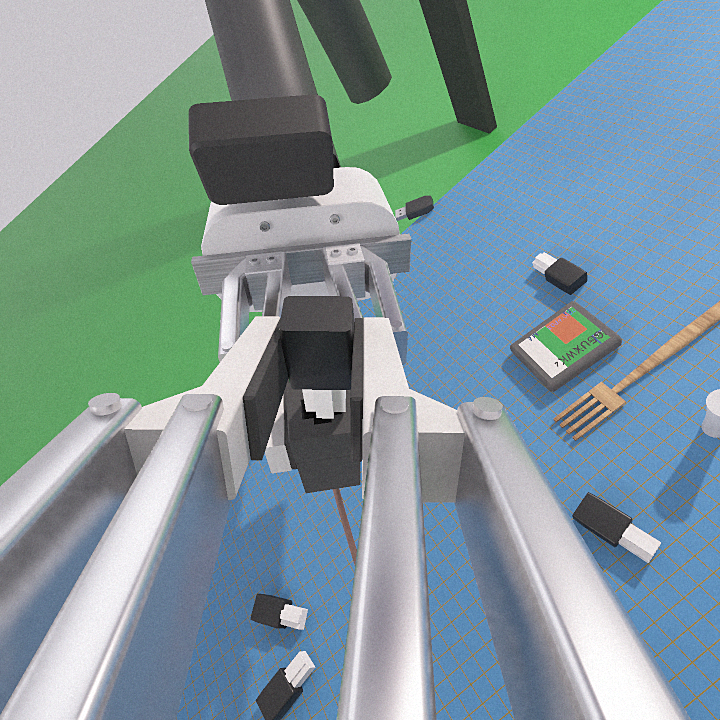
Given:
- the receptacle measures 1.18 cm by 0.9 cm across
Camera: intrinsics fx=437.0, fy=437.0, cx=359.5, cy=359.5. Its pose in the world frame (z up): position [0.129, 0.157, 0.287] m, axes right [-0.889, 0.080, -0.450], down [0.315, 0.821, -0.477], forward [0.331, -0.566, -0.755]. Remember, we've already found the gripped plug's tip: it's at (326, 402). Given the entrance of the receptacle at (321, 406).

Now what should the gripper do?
Tilt the gripped plug's tail end 4 deg closer to the camera, pivoting on its tip. Twist it 9 deg counterclockwise, as seen from its tail end. Shift the gripped plug 0.18 cm left and 0.05 cm closer to the camera. Then guide it straight in.
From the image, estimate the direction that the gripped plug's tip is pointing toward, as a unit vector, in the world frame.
[0.46, 0.06, -0.89]
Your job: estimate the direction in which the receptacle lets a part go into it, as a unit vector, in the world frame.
[0.45, 0.00, -0.89]
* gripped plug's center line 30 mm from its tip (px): (319, 337)
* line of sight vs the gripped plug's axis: 33 deg
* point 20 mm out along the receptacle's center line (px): (315, 370)
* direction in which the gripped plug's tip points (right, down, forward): [0.00, 0.62, 0.79]
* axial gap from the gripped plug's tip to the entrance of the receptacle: 0.10 cm
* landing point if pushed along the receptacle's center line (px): (326, 404)
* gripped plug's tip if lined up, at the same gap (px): (320, 405)
